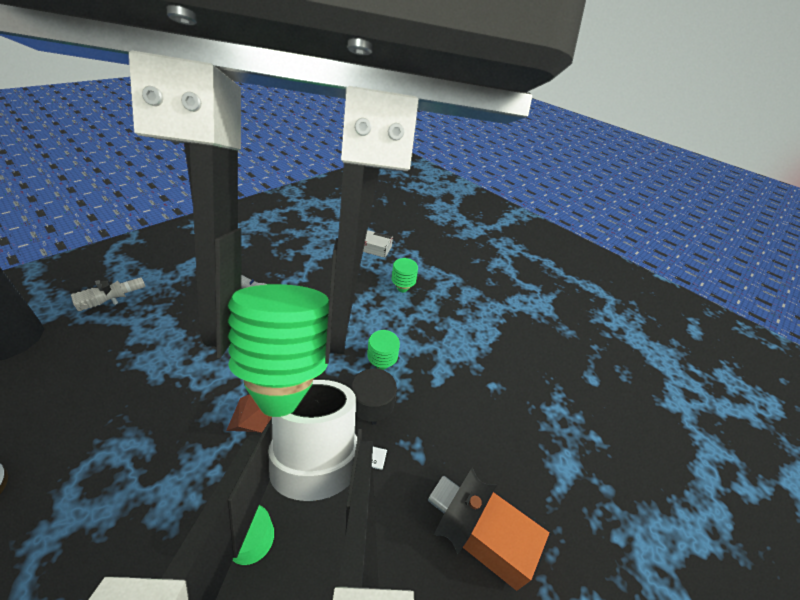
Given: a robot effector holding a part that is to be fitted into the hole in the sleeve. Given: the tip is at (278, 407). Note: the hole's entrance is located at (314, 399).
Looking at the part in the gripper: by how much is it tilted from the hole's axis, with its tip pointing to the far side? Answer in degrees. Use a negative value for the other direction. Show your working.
If it were straight, the part would be seen about 59° from end-on
It's seen about 57° from end-on
Its back end leans 59 - 57 = 2° to the near side, so its tip points to the far side
Final answer: 2
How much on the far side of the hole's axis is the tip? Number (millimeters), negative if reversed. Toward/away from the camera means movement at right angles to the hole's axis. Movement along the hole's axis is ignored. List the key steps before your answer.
Tip at (278, 407), hole at (314, 399)
Gap along the axis ≈ 0.5 mm
Pushed straight in, it lands at (278, 408)
Its miss has a component of 6.3 px to the near side
Scale that way ≈ 1.59 px/mm
Offset = 6.3 / 1.59 = 4.0 mm
Final answer: -4.0
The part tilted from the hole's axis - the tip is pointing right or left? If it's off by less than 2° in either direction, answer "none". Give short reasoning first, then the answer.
Tip at (278, 407)
30 mm back along its center line: (281, 321)
If it were straight, that would be at (276, 320)
The difference has a component of 5.4 px right
At about 3.44 px/mm, that's 5.4 / 3.44 = 1.6 mm
Its back end leans asin(1.6 / 30) = 3° that way, so its tip points left
Final answer: Left
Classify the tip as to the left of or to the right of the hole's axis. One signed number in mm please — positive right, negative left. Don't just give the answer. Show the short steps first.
Tip at (278, 407), hole at (314, 399)
Gap along the axis ≈ 0.5 mm
Pushed straight in, it lands at (278, 408)
Its miss has a component of 36.4 px left
Scale that way ≈ 3.09 px/mm
Offset = 36.4 / 3.09 = 11.8 mm
Final answer: -11.8
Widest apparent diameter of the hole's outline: 63 px
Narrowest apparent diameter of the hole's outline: 32 px
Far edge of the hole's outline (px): (313, 384)
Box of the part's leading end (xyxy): [261, 398, 295, 417]
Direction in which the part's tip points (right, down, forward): [-0.12, 0.95, 0.29]
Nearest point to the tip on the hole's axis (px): (314, 398)
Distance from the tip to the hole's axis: 12.4 mm
